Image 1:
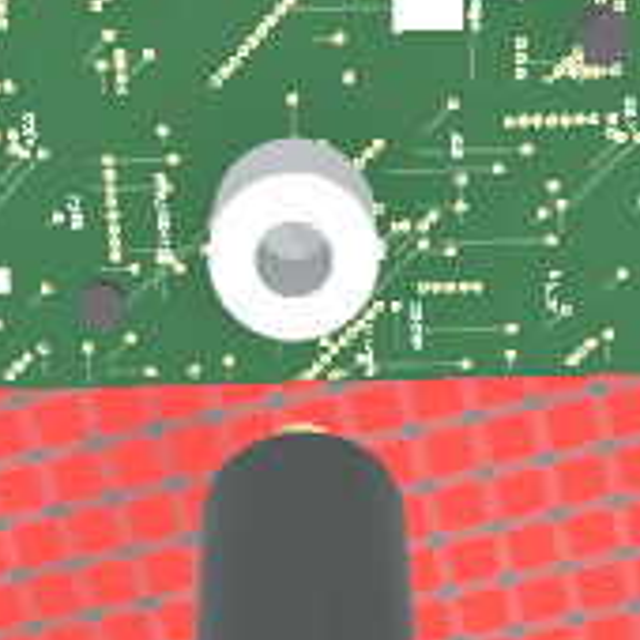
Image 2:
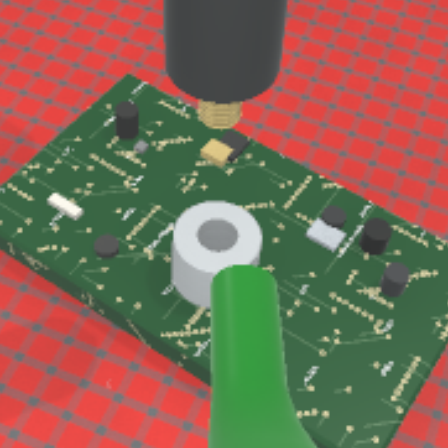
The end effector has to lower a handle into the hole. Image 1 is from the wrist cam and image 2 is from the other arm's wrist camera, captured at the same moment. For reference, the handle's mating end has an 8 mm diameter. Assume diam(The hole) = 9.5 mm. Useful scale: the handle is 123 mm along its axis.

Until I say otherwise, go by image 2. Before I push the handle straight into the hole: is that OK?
Not yet. Tilt the handle's rear end 3° farther from the camera, pivoting on its tip. Shift the handle 2.1 mm right and 5.4 mm farther from the camera. Then guide it straight in.
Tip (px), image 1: (302, 455)
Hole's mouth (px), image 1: (293, 259)
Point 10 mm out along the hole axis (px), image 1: (293, 288)
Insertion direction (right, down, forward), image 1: [0.01, -0.55, 0.84]
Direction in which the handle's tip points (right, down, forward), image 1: [0.00, -0.60, 0.80]
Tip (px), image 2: (219, 114)
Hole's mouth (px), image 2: (217, 235)
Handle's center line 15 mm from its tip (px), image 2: (222, 56)
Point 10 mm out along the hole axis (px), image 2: (220, 208)
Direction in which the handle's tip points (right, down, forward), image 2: [-0.01, 0.58, 0.81]
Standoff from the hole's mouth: 44.8 mm
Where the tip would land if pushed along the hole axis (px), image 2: (206, 253)
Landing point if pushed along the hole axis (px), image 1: (301, 305)
